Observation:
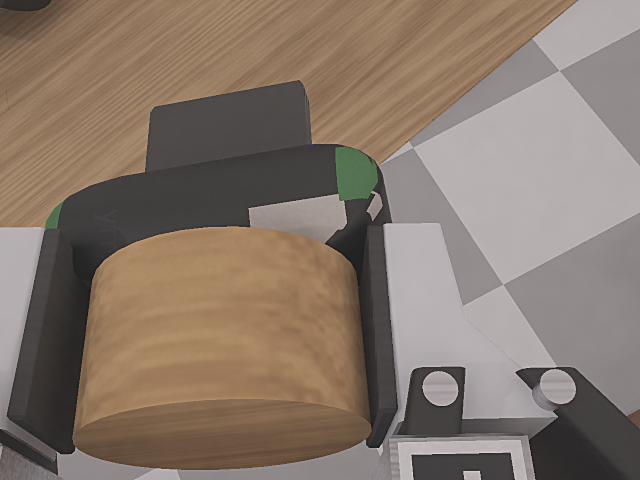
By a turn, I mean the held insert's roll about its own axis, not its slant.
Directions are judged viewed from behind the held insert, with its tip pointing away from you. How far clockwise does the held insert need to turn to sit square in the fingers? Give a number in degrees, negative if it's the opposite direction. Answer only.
12
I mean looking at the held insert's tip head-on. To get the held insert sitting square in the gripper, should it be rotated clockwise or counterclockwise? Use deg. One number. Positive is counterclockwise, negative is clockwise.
12
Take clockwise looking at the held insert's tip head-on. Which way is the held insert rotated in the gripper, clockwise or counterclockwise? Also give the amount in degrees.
Clockwise, 12°
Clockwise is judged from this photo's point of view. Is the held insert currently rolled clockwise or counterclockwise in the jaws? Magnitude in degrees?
Counterclockwise, 12°
